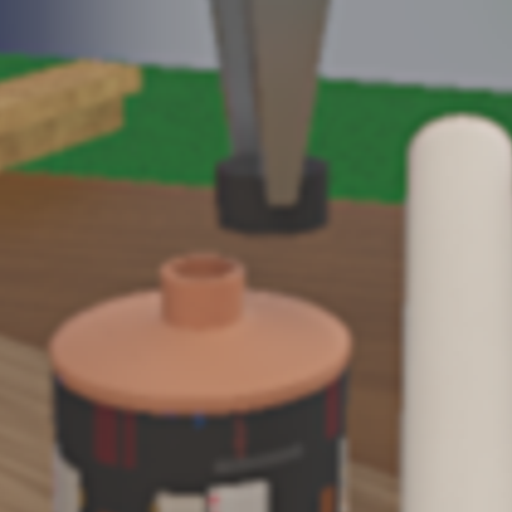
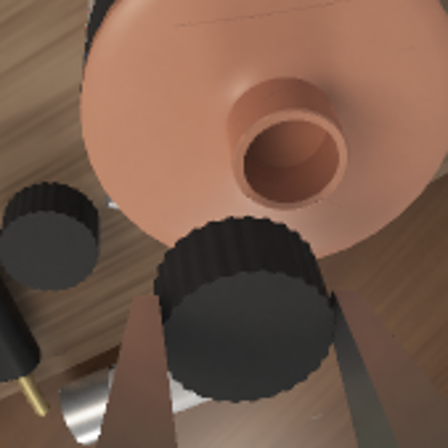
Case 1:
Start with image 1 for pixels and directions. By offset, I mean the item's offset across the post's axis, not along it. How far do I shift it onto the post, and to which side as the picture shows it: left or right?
14.7 mm to the left
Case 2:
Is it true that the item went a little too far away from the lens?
No
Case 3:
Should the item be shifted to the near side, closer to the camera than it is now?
No
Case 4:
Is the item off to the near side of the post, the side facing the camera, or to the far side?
near
